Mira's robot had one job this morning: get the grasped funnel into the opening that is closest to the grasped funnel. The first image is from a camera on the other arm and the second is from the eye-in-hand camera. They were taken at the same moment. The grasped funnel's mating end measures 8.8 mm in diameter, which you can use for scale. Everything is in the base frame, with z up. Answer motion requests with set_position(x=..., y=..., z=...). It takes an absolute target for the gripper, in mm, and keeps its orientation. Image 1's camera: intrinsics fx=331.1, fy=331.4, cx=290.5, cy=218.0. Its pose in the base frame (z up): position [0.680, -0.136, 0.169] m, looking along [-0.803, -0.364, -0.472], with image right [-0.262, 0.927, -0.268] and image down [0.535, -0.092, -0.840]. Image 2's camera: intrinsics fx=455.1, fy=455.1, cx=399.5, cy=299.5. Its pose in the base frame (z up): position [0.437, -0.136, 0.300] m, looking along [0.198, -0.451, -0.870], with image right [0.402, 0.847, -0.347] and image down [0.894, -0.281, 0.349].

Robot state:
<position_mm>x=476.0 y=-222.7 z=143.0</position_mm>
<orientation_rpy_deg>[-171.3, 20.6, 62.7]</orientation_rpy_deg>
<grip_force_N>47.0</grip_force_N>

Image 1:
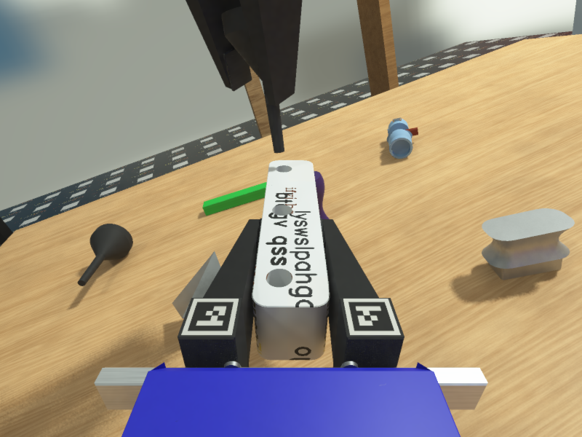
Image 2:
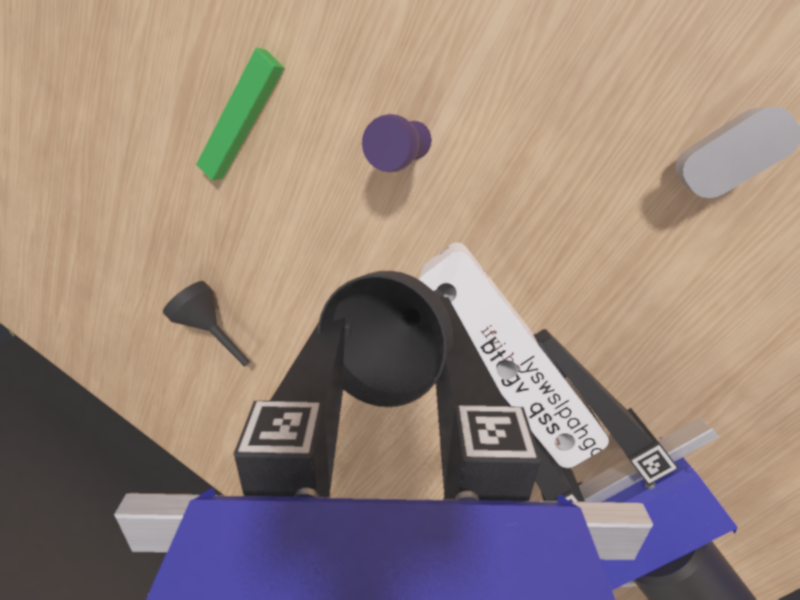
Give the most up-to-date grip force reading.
47.0 N
